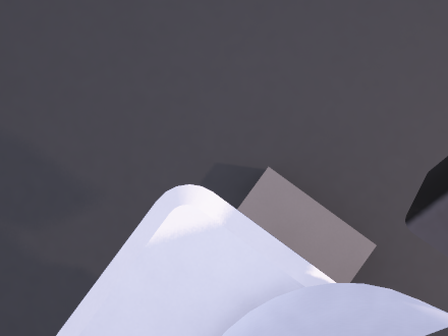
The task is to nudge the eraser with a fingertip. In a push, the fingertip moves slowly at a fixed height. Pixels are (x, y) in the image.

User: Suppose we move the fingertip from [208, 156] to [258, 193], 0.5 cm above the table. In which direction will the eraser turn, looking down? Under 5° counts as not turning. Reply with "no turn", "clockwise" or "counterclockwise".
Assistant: no turn
